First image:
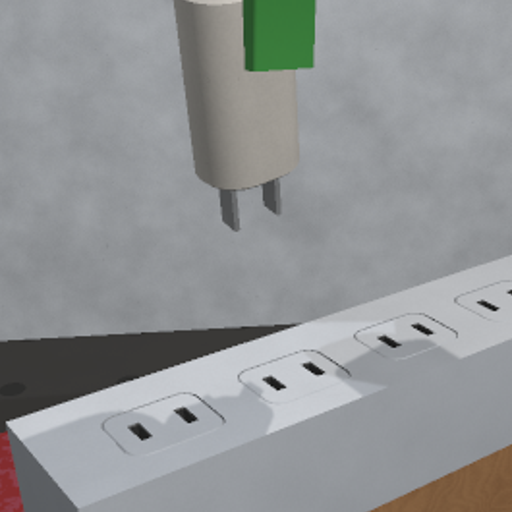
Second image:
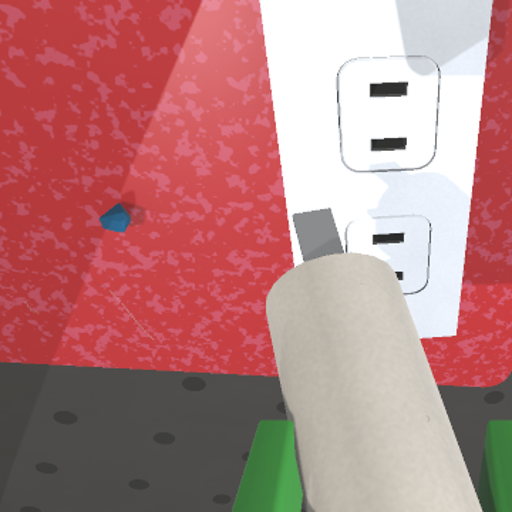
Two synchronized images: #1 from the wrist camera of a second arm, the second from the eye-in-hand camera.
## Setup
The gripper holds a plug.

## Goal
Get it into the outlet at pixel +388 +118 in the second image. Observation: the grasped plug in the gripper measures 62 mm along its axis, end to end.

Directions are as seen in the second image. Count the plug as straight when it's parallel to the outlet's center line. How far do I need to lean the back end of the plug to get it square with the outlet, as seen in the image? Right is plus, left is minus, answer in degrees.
-9°

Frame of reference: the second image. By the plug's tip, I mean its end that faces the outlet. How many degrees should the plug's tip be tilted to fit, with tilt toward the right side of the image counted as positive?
9°

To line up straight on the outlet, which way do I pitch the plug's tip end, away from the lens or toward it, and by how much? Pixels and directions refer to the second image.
Away from the lens, 8°

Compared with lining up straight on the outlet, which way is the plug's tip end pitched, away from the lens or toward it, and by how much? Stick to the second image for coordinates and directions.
Toward the lens, 8°

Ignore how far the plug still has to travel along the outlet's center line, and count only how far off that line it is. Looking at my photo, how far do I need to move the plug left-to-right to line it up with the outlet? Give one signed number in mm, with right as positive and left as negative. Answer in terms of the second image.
+16.8 mm

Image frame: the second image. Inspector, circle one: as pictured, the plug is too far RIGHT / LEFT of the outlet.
Left

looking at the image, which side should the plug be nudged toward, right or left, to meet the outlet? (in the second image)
right
